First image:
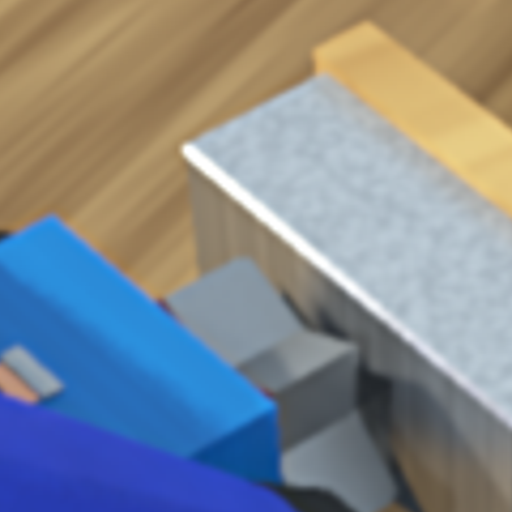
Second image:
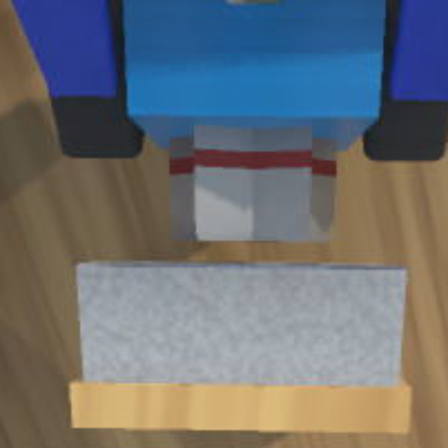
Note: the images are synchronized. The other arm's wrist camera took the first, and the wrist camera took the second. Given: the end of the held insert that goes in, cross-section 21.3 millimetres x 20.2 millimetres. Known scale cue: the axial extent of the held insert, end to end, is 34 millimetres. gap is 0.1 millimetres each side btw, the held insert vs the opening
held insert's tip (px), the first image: (310, 387)
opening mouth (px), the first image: (340, 416)
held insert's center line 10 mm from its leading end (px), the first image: (202, 449)
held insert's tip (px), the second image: (252, 241)
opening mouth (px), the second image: (254, 263)
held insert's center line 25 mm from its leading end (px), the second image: (254, 9)
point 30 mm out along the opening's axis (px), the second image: (256, 1)
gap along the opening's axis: 2.7 mm
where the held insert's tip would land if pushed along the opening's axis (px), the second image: (252, 263)
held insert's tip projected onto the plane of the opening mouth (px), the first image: (338, 371)
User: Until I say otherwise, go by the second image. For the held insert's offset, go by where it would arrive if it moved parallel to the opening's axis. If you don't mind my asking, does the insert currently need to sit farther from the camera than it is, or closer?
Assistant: farther
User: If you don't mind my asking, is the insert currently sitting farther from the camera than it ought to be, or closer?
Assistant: closer
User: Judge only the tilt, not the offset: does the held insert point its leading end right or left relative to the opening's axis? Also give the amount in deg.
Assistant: 0°
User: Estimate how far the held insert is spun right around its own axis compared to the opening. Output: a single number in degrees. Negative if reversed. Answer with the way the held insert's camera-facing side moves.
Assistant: 2
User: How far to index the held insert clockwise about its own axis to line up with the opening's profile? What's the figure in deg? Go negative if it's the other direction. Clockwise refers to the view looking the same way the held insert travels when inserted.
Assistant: 2
